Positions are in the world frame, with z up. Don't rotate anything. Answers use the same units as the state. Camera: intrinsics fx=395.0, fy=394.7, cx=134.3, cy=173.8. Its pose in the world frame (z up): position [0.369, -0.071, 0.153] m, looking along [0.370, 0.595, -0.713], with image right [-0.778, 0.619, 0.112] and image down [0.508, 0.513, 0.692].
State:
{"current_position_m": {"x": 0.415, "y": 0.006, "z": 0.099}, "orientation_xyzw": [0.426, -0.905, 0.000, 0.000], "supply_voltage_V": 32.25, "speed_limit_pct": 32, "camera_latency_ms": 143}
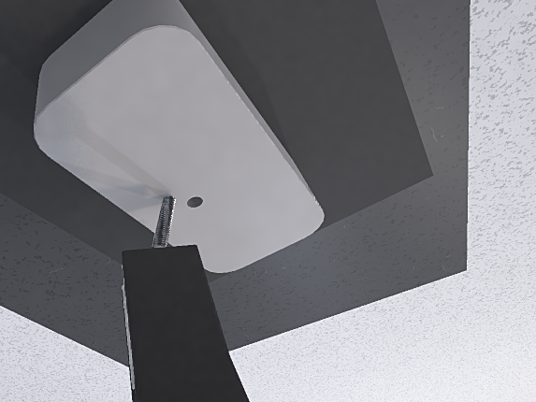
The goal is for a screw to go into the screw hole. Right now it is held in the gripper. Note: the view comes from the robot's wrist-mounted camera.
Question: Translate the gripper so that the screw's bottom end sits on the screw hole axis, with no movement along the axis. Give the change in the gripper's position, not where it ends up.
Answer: {"x": -0.004, "y": 0.008, "z": 0.000}
